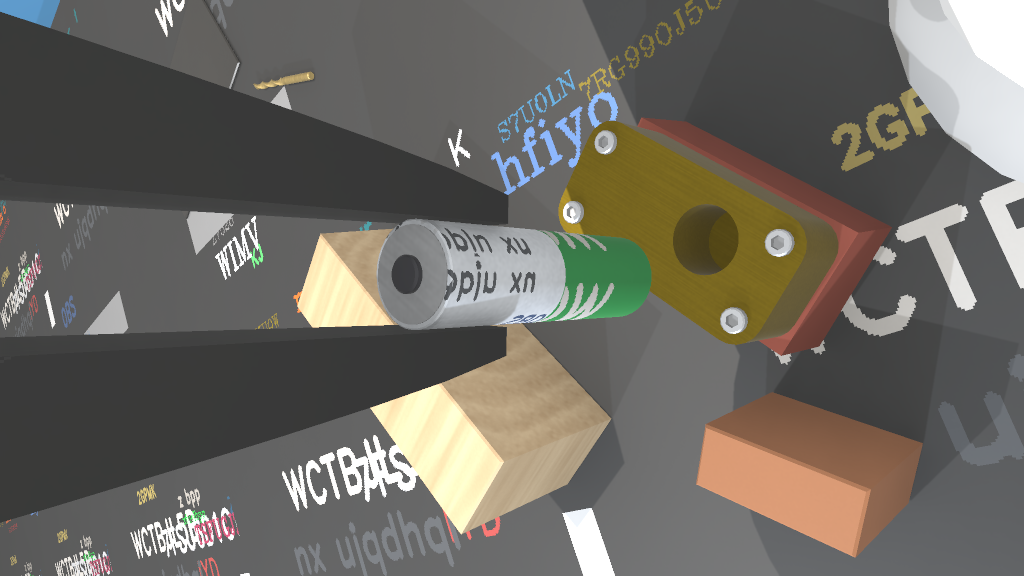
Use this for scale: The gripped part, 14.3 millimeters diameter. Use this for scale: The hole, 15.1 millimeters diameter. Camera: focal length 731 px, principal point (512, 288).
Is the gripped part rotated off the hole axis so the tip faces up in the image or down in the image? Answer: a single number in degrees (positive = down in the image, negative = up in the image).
+1
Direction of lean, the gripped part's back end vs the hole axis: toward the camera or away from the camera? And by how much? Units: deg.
Toward, 2°
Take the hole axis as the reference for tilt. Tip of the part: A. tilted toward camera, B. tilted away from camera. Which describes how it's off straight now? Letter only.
B
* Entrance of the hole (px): (704, 239)
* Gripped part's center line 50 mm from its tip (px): (410, 274)
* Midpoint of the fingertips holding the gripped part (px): (487, 275)
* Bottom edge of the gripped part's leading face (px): (616, 316)
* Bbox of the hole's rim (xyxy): [673, 204, 738, 274]
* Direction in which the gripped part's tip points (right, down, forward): [0.64, 0.00, 0.77]
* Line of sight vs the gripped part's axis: 31°
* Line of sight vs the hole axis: 27°
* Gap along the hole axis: 32.3 mm
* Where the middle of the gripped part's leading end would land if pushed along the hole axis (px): (700, 275)
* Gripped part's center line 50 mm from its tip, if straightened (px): (403, 282)
